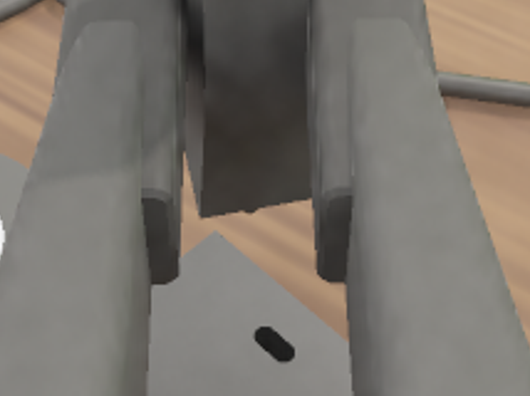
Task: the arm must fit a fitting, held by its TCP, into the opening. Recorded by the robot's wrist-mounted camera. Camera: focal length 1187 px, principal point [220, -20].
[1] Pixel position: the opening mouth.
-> [274, 344]

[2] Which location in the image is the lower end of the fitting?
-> [247, 198]

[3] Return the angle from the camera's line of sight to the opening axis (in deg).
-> 32 deg

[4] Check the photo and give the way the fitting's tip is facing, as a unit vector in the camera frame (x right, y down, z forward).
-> [0.02, 0.72, 0.69]

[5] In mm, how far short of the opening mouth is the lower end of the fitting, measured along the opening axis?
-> 26.6 mm

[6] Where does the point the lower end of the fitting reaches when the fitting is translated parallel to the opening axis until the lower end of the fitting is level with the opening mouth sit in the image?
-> [256, 333]

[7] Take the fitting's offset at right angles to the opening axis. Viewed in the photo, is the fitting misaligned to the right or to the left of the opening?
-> Left

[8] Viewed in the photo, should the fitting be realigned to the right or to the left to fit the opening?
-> Right

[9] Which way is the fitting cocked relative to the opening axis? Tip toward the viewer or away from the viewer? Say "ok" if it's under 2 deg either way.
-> Away

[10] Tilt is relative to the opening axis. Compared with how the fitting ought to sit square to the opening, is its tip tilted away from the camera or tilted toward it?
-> Away from the camera

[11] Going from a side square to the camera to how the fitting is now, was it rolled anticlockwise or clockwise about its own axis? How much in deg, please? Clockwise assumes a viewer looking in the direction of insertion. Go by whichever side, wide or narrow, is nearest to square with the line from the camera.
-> Anticlockwise, 12 deg

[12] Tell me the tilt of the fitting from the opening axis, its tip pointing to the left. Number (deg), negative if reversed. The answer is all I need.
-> 2

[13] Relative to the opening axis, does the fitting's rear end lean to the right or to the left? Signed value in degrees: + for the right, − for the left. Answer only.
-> 2

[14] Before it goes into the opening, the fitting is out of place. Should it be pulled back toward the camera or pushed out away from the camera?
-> Pulled back

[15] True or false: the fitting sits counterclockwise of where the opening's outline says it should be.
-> False.

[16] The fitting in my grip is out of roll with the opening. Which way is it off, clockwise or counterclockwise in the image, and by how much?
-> Clockwise, by 32°.

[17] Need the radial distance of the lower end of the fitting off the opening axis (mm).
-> 2.7 mm
